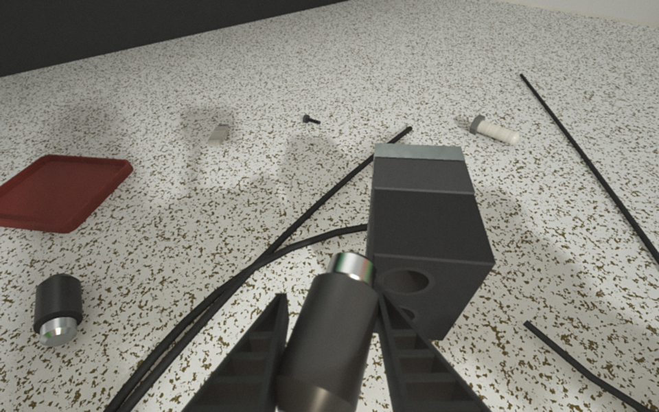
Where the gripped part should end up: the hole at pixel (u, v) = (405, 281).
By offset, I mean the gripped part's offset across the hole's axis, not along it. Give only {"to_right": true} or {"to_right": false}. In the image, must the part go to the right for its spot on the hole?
{"to_right": true}
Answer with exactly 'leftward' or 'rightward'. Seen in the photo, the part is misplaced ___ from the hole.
leftward
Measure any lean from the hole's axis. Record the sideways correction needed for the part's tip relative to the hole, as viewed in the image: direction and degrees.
Left, 11°
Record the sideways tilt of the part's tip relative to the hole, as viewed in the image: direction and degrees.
Right, 11°
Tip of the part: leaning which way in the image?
Right
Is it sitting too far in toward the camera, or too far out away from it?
Too far in toward the camera
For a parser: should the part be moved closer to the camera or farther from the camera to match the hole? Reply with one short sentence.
It should be moved farther from the camera.
